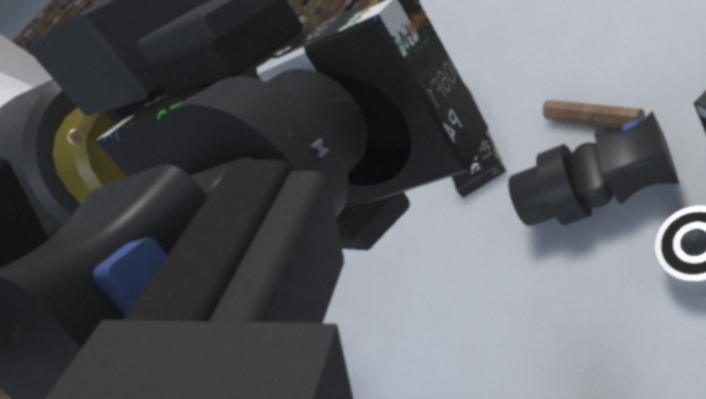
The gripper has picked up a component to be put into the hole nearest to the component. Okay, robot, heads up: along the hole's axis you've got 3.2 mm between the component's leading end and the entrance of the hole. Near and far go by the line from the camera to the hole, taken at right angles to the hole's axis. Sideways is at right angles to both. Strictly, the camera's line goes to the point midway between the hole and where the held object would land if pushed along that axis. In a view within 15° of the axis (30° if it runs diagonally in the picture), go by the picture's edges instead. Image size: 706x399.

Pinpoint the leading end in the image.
(318, 120)
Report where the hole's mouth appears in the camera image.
(349, 133)
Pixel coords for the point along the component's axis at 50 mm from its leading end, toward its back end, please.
(123, 274)
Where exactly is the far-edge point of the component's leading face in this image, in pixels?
(296, 149)
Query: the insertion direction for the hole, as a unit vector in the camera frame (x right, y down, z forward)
[0.16, -0.55, 0.82]
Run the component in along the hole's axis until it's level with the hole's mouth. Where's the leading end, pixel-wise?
(324, 112)
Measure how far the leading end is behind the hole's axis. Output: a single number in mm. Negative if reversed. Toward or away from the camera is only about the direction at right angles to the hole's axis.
-0.3
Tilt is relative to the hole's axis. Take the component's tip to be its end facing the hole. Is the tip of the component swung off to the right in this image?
Yes.
